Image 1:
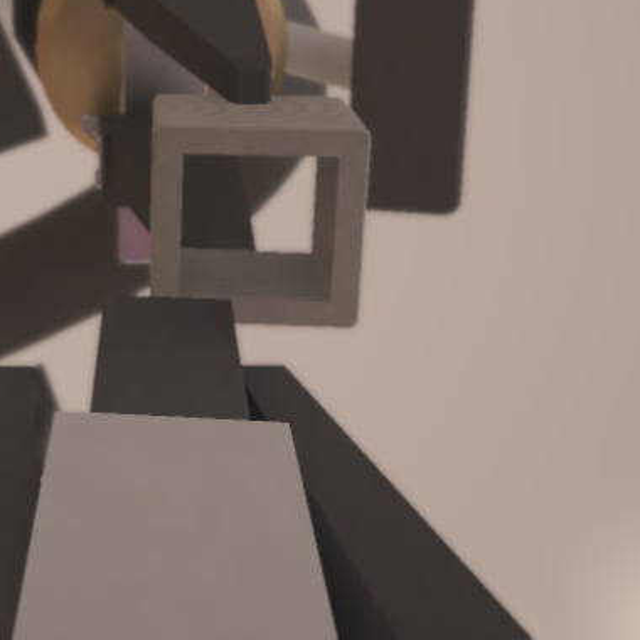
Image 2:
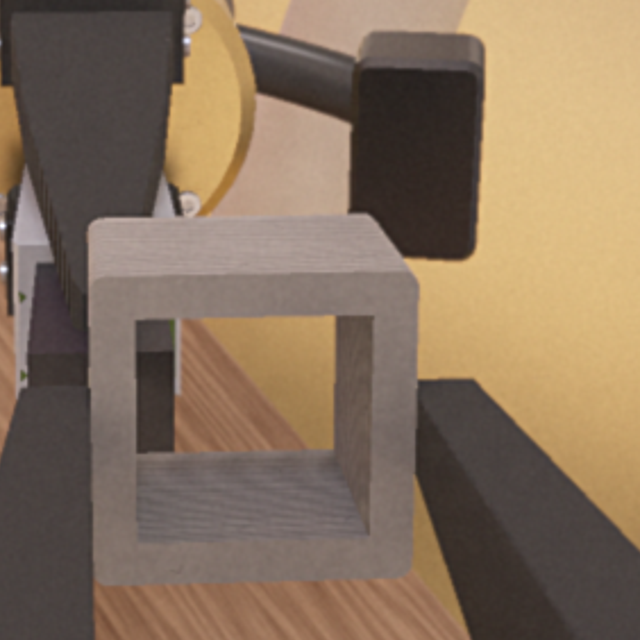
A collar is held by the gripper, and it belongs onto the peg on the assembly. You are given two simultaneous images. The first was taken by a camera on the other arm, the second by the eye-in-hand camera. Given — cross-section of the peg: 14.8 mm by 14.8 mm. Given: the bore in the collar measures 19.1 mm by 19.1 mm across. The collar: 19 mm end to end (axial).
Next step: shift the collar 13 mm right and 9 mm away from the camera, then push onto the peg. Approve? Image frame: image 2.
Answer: Not yet. That move goes the wrong way. Shift the collar 13 mm left and 9 mm away from the camera. Then push it straight on.

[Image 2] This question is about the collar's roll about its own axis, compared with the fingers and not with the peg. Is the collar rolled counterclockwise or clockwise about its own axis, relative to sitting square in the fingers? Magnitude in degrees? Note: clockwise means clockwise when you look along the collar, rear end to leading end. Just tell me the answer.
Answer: 0°
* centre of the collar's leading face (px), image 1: [257, 228]
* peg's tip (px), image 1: [165, 355]
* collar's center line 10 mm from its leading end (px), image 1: [250, 205]
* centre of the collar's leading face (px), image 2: [231, 353]
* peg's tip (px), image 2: [101, 422]
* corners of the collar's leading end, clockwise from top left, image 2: [87, 217], [376, 213], [370, 484], [91, 491]
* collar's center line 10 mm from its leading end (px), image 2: [242, 391]
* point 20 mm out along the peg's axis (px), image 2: [104, 503]
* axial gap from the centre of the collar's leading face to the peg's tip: 13 mm
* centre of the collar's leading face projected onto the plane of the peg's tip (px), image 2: [220, 313]
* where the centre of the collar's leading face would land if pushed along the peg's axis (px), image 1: [266, 263]

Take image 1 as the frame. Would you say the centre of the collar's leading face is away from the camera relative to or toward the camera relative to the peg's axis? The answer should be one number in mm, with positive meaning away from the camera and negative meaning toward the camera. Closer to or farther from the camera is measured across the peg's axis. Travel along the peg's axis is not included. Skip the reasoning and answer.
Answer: -10
